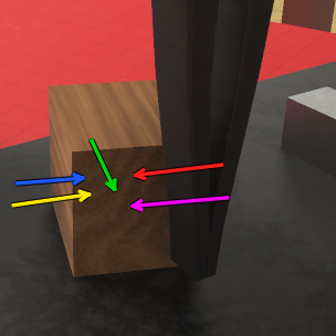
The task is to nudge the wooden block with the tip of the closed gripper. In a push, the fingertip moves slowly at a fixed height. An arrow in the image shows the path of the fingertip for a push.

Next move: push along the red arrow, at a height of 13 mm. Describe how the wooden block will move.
It slides, and turns counterclockwise by about 25° (seen from above).
